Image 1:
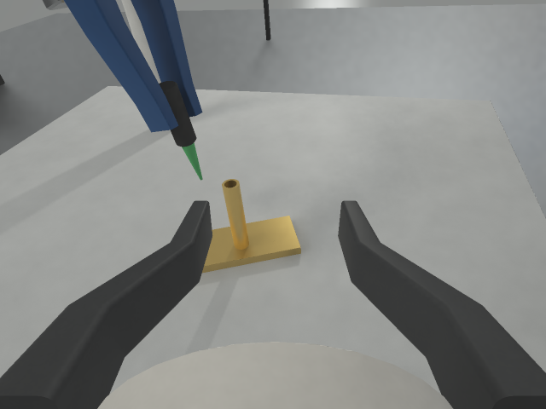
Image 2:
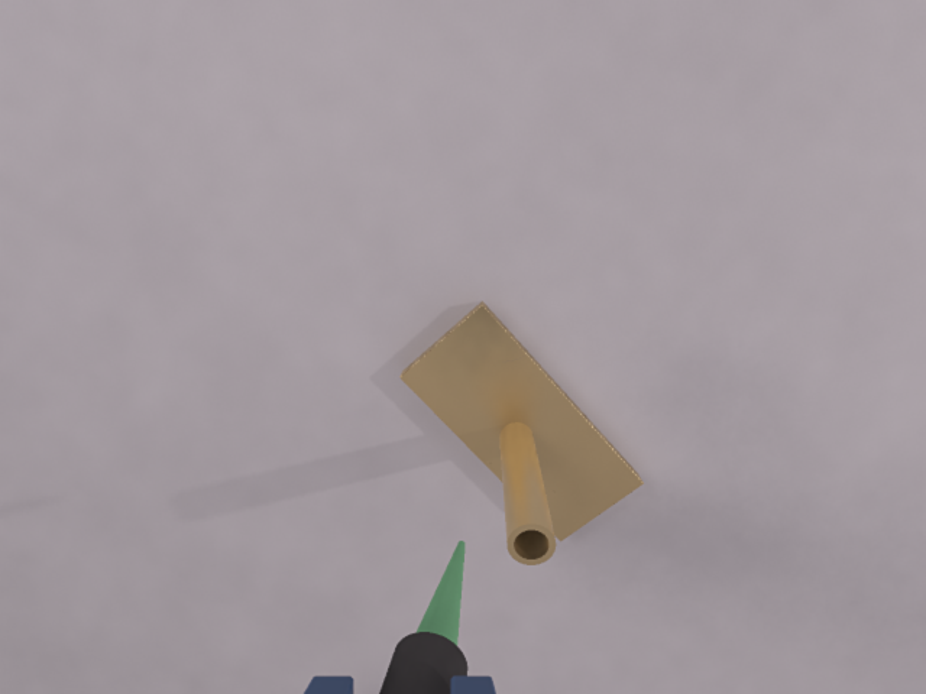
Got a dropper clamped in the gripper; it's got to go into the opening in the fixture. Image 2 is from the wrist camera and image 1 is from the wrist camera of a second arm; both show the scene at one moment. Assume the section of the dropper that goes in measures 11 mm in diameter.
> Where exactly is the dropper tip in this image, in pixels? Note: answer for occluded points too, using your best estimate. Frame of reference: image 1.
[201, 179]

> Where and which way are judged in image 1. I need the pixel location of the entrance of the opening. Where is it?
[230, 184]

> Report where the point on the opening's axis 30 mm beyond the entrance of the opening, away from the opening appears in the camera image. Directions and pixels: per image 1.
[225, 155]

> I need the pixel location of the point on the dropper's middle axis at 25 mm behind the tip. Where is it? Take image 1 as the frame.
[192, 156]

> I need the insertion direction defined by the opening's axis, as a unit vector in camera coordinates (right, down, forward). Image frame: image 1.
[0.07, 0.77, 0.64]

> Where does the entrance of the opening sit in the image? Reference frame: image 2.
[531, 544]

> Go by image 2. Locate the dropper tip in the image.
[461, 543]

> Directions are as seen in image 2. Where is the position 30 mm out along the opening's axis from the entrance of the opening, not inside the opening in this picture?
[541, 616]

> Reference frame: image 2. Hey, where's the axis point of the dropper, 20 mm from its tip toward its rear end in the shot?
[448, 593]

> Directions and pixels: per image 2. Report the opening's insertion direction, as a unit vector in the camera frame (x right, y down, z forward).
[0.05, -0.29, 0.96]

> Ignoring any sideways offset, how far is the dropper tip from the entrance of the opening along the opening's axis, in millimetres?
16 mm

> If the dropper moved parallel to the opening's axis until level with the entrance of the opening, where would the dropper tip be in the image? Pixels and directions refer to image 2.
[463, 511]

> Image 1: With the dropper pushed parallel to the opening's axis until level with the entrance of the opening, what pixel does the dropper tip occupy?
[205, 194]

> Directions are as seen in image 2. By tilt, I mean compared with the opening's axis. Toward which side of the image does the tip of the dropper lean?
Right

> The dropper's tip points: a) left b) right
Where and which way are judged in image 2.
b

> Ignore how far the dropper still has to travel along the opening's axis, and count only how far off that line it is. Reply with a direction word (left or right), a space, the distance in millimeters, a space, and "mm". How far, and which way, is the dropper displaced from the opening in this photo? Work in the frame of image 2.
left 21 mm

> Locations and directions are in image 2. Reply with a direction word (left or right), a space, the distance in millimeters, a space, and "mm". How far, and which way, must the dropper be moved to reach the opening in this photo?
right 21 mm

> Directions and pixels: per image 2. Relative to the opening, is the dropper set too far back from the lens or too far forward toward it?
Too far forward toward the lens, 13 mm.

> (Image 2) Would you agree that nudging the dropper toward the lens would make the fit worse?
Yes

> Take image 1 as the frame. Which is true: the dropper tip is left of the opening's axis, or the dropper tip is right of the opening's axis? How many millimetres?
24 mm left

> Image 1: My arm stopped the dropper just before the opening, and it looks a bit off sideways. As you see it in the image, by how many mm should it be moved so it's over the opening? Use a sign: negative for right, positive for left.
-24 mm

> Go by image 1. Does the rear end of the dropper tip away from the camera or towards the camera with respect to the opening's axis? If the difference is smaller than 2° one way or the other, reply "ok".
Towards

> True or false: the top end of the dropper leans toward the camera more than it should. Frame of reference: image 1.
True
